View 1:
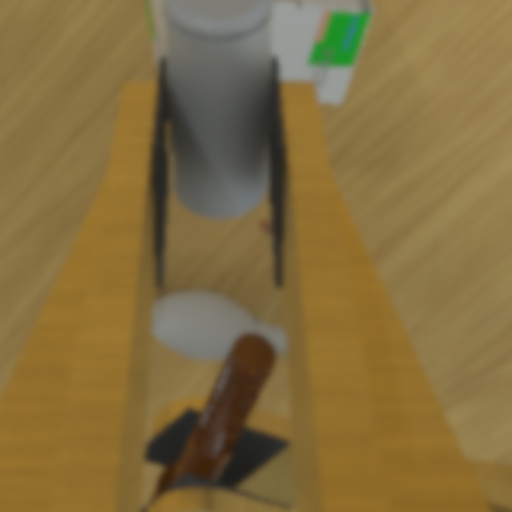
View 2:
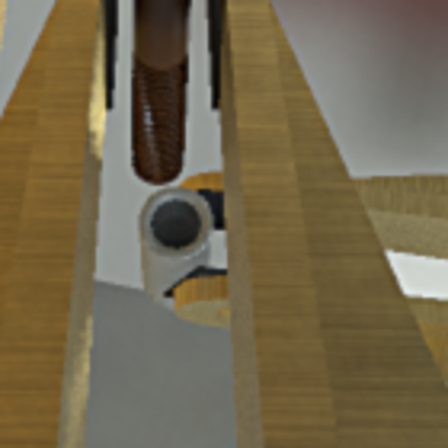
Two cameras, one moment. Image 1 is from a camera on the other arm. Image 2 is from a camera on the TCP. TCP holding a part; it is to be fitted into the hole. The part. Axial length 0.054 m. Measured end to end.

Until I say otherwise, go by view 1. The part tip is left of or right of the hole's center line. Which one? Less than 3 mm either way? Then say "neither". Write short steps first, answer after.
Tip at (255, 351), hole at (220, 182)
Gap along the axis ≈ 47.0 mm
Pushed straight in, it lands at (258, 166)
Its miss has a component of 38.7 px right
Scale that way ≈ 7.07 px/mm
Offset = 38.7 / 7.07 = 5.5 mm
Final answer: right
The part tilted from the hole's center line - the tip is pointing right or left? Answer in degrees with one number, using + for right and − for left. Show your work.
Tip at (255, 351)
30 mm back along its center line: (211, 443)
If it were straight, that would be at (253, 444)
The difference has a component of 42.4 px left
At about 5.54 px/mm, that's 42.4 / 5.54 = 7.7 mm
Its rear end leans asin(7.7 / 30) = 15° that way, so its tip points right
Final answer: 15
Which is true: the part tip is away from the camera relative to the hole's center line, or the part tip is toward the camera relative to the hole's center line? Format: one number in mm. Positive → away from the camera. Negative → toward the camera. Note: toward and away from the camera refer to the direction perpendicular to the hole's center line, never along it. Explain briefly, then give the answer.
View 1: tip at (255, 351), hole at (220, 182)
View 2: tip at (157, 164), hole at (176, 222)
Let g be the gap along the axis, d the offset away from view 1's camera, and s the offset to the right in view 1
s ≈ 5.5 mm
In view 1 it looks 27.9 mm out along the axis: 0.64 g - 0.77 d + 0.02 s = 27.9
In view 2 it looks -2.9 mm across the axis (right is positive): -1.0 d + 0.01 s = -2.9
Solving: g = 47.0 mm, d = 3.0 mm
Final answer: 3.0
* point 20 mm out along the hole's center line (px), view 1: (220, 268)
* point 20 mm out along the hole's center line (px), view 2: (176, 186)
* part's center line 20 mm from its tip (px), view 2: (159, 82)
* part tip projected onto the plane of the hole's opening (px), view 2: (159, 252)
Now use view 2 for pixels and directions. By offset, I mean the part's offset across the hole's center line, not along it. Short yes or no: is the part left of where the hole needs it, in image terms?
Yes
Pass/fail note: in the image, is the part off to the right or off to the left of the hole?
Off to the left
